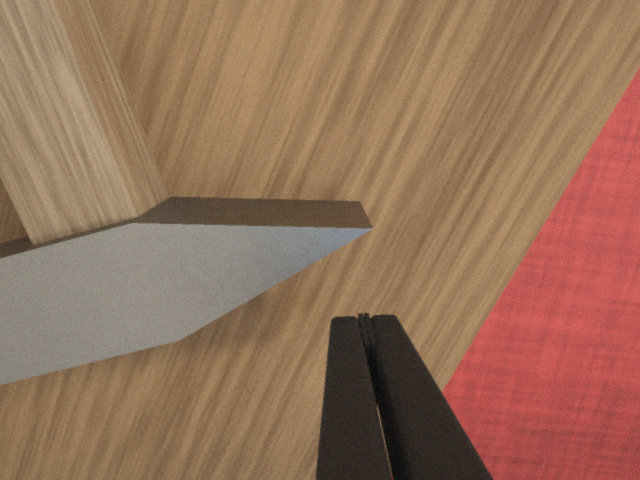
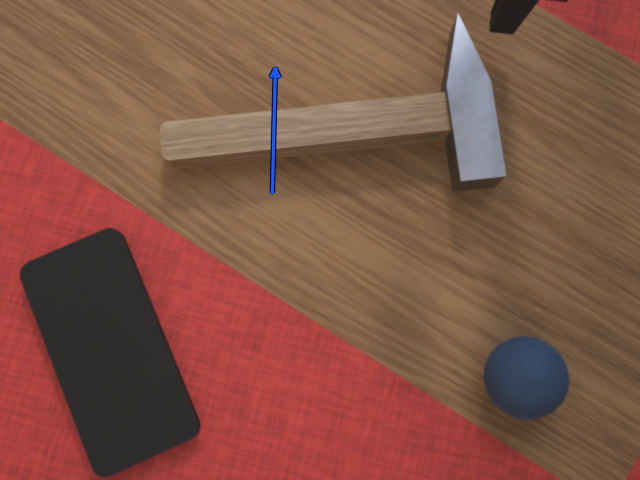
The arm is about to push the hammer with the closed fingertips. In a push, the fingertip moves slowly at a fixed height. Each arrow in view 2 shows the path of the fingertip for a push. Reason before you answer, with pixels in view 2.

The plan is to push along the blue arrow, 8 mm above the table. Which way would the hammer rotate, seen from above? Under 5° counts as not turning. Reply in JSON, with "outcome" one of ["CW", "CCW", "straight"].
Center of mass: (452, 119)
Path: (272, 192) to (275, 68)
Looking along the push, its line passes 126 mm left of the center of mass.
Pushing on the left turns it clockwise.
Answer: {"outcome": "CW"}
